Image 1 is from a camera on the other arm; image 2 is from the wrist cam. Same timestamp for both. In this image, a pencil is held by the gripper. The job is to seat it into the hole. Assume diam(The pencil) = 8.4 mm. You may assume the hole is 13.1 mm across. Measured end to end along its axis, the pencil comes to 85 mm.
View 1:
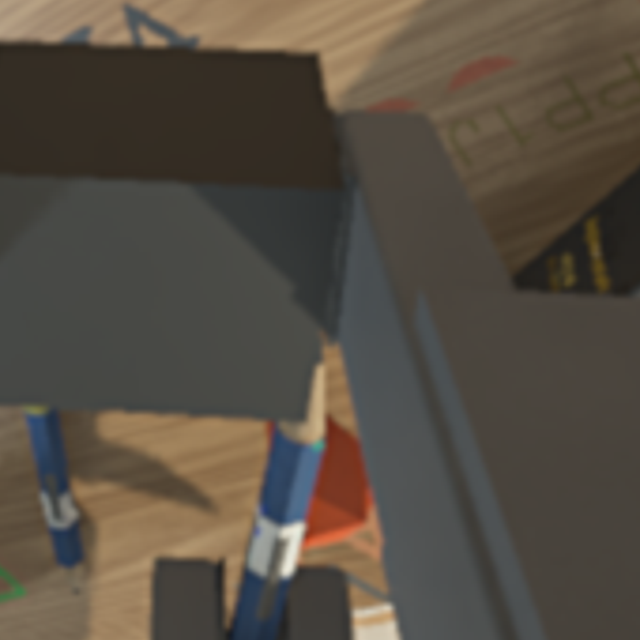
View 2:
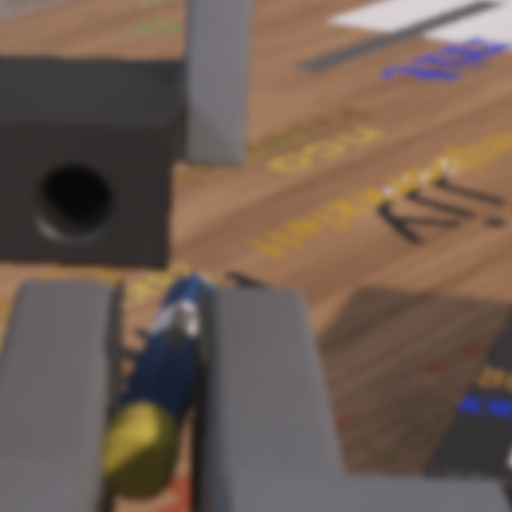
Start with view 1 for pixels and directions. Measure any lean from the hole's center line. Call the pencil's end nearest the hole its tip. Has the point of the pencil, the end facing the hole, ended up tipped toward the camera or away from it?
Away from it
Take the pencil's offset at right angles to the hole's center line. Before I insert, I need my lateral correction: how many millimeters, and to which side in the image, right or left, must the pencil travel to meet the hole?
21.4 mm, left
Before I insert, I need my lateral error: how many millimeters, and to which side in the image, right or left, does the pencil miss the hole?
21.4 mm, right
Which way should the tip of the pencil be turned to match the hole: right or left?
Left
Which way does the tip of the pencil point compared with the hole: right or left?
Right
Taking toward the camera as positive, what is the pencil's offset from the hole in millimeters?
-11.3 mm
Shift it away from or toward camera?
Toward
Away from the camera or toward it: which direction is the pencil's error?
Away from the camera.
